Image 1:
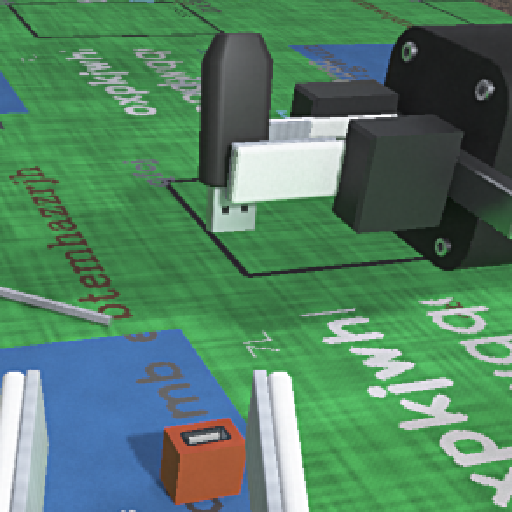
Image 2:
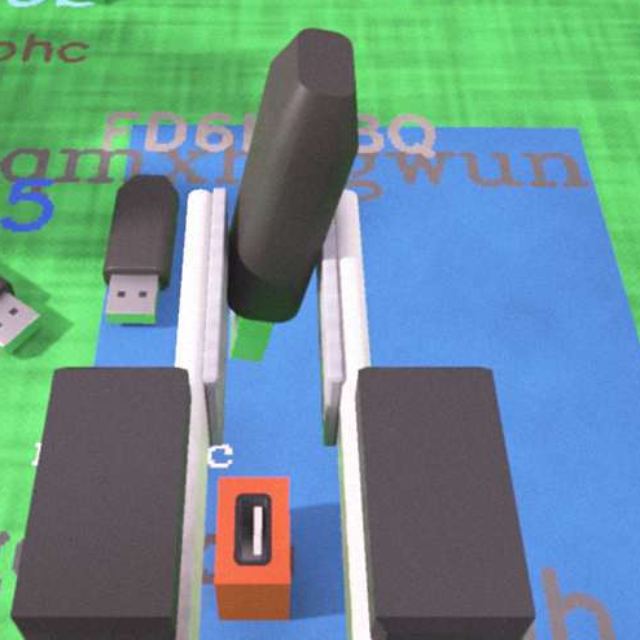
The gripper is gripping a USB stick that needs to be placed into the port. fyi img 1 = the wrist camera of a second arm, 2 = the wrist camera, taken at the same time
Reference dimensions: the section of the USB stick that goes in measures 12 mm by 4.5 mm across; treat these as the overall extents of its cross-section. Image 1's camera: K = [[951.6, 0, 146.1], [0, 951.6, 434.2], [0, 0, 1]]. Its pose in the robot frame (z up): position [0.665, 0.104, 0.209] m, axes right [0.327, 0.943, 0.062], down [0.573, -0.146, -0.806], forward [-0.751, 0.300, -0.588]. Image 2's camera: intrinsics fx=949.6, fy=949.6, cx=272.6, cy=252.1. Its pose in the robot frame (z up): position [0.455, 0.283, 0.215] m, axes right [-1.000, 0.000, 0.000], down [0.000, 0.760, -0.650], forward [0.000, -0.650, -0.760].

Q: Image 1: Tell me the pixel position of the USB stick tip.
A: (230,230)

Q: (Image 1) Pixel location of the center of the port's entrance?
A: (205,435)

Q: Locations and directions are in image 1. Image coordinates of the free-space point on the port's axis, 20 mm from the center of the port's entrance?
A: (212,379)

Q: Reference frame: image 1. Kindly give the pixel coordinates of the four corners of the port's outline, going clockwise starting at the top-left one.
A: (183,434), (221,428), (228,437), (189,443)

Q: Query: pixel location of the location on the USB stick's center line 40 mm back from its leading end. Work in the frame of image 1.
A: (237,63)

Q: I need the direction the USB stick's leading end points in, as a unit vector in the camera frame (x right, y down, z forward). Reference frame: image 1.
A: [0.00, 0.90, 0.43]

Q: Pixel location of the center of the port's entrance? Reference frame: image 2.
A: (253,528)

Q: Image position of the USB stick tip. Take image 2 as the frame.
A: (246,325)

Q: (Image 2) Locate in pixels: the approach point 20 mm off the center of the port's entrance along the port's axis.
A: (251,479)

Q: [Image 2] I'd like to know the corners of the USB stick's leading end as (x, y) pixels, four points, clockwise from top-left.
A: (231,289), (262,292), (261,363), (228,359)

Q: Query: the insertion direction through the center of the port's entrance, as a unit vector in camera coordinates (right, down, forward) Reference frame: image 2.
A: [0.00, 0.65, 0.76]

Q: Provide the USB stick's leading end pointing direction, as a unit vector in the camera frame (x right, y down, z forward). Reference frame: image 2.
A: [-0.20, 0.63, 0.75]

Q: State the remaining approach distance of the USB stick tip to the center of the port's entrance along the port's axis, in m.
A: 0.066 m

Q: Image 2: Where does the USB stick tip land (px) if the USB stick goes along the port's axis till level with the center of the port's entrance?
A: (253,528)

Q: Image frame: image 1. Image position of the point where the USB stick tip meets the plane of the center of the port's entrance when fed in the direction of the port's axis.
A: (205,435)

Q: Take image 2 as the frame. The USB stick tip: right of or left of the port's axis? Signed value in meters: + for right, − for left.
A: 0.000

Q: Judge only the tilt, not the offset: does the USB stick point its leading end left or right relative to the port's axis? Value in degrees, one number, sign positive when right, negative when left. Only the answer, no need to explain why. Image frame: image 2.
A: -11

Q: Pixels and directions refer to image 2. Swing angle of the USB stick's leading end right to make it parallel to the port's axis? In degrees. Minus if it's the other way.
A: 11

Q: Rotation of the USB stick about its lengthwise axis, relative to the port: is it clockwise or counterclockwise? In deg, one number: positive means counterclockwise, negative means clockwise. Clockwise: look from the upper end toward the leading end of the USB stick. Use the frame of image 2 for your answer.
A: 0

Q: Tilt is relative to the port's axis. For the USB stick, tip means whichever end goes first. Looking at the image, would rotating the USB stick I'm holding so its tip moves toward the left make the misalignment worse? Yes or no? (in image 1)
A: No

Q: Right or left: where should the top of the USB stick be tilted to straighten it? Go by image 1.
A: right

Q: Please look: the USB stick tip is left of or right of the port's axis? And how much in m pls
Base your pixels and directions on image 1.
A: 0.000 m
